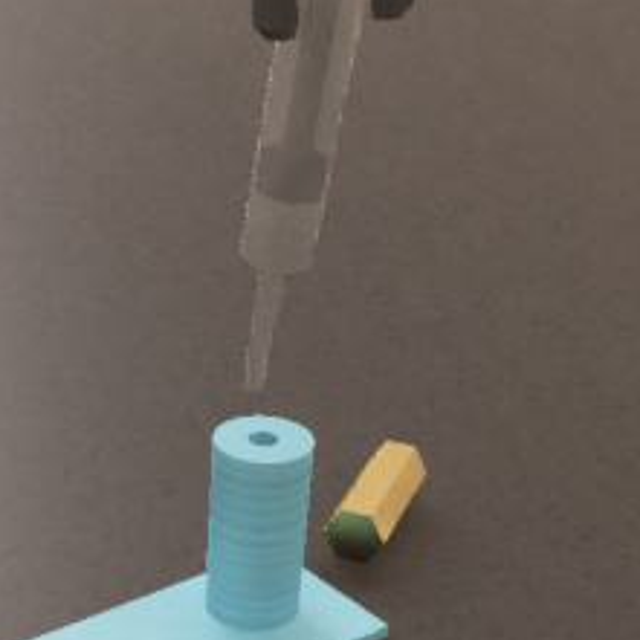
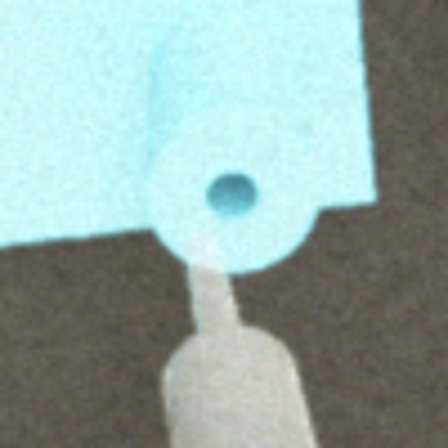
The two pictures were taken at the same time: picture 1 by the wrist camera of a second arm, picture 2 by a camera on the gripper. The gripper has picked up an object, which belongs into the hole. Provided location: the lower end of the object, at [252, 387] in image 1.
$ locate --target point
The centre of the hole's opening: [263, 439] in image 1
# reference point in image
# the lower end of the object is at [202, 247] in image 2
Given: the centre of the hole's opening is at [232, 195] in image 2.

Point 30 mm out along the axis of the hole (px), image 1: [273, 283]
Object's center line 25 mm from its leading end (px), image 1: [276, 254]
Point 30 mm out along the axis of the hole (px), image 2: [244, 329]
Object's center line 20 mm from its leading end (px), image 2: [224, 356]
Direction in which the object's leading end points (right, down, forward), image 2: [-0.06, -0.47, 0.88]
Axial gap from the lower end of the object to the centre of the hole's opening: 11 mm
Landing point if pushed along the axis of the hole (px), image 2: [199, 200]
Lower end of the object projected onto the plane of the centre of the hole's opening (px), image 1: [248, 444]
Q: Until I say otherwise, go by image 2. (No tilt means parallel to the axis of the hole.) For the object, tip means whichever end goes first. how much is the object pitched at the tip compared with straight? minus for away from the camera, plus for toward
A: +4.8°
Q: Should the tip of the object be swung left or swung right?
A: It should be swung right.
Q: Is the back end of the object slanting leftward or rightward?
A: It slants rightward.
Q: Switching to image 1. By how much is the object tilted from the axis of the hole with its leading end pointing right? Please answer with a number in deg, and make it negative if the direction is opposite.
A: -6.5
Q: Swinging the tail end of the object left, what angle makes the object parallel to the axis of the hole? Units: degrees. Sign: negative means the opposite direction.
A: 6.5
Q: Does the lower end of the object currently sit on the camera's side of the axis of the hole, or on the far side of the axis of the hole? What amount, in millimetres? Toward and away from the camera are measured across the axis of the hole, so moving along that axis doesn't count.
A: 3 mm to the camera's side
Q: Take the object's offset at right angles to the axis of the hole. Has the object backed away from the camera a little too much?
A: No
